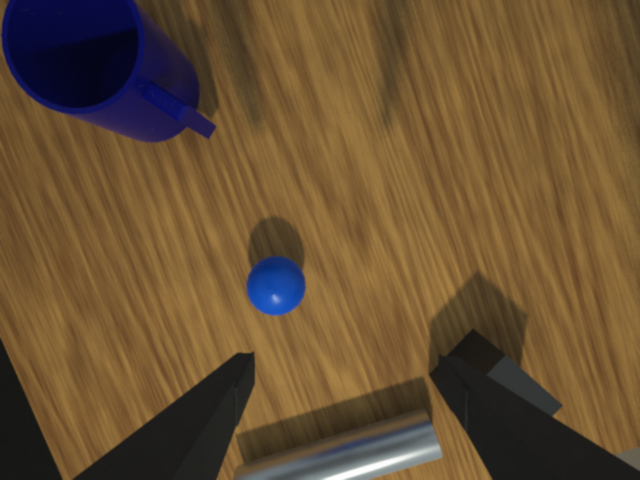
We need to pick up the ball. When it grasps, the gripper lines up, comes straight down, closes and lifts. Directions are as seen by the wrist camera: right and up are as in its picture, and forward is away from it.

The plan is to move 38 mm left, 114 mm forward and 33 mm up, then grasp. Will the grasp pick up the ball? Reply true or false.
true

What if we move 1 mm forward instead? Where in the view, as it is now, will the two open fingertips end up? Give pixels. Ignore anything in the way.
(255, 367) and (437, 370)

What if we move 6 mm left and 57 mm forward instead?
(261, 334) and (397, 336)

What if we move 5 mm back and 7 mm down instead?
(252, 387) and (441, 390)

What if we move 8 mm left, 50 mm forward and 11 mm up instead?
(256, 319) and (396, 321)

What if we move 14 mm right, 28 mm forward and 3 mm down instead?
(290, 355) and (446, 357)

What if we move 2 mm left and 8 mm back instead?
(247, 374) and (440, 377)

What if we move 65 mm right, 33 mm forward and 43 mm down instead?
(382, 423) and (535, 426)

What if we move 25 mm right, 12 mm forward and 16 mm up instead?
(309, 325) and (480, 328)
